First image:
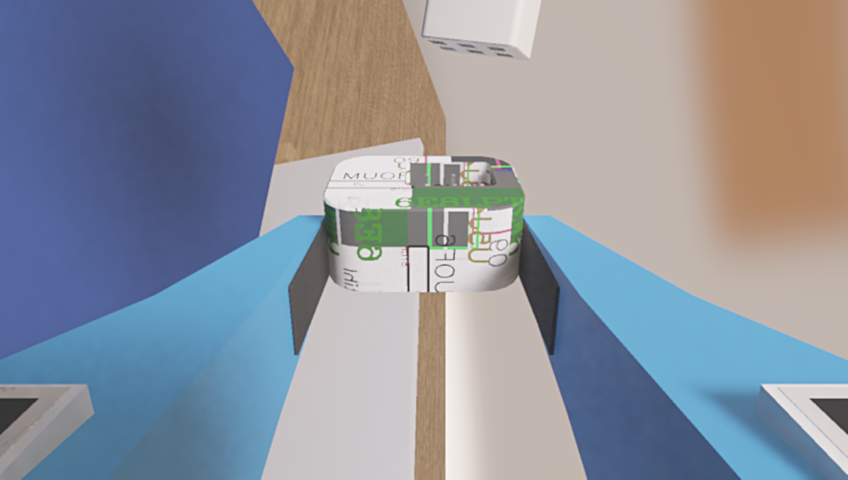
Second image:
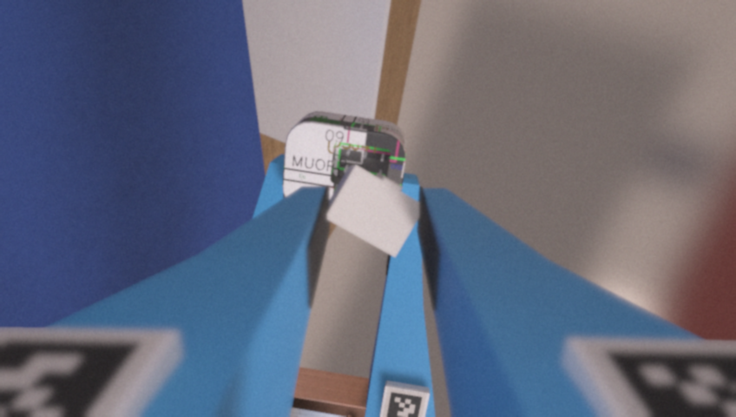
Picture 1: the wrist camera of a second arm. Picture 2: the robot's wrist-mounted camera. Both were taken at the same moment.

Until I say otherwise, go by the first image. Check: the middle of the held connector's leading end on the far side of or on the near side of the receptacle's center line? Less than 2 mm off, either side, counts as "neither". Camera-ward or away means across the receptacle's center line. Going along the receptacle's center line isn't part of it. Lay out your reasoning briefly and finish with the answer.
The first image: leading end at (476, 49), receptacle at (449, 173)
The second image: leading end at (366, 201), receptacle at (359, 166)
Let g be the gap along the axis, d the offset away from the first image's camera, and s the offset to the right in the first image
s ≈ 4.8 mm
In the first image it looks 24.2 mm out along the axis: 0.94 g + 0.34 d - 0.01 s = 24.2
In the second image it looks 8.9 mm out along the axis: 0.31 g - 0.94 d - 0.1 s = 8.9
Solving: g = 26.3 mm, d = -1.3 mm
Answer: neither
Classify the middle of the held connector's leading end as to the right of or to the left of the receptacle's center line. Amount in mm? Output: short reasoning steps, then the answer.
Leading end at (476, 49), receptacle at (449, 173)
Gap along the axis ≈ 26.2 mm
Pushed straight in, it lands at (471, 176)
Its miss has a component of 21.9 px right
Scale that way ≈ 4.58 px/mm
Offset = 21.9 / 4.58 = 4.8 mm
Answer: right, 4.8 mm
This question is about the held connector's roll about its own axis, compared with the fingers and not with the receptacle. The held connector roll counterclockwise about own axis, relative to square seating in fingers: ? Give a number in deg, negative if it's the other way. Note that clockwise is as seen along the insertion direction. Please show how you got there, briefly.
Across its leading end, its midline runs from (432, 44) to (523, 54)
Square in the fingers, that would run from (429, 40) to (521, 58)
So it's rolled about 30° clockwise
Answer: -30
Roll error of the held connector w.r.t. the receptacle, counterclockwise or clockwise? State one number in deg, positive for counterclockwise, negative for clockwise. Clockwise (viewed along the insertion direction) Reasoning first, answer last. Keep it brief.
Across its leading end, its midline runs from (432, 44) to (523, 54)
Matched to the receptacle, that would run from (428, 40) to (523, 57)
So it's rolled about 23° clockwise
Answer: -23
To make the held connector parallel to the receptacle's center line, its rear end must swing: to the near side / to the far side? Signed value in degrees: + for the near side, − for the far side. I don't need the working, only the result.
+16
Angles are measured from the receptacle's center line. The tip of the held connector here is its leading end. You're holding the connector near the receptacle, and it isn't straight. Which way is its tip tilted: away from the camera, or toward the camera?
toward
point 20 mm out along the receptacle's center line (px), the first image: (451, 80)
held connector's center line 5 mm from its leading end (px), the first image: (481, 22)
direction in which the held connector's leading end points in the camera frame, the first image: [-0.17, 0.97, 0.19]
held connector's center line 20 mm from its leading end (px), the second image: (375, 211)
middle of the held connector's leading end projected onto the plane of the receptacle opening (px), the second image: (372, 173)
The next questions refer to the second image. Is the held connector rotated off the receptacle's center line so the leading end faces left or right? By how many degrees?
left, 7°
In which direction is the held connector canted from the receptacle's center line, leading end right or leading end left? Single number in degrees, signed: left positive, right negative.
+7
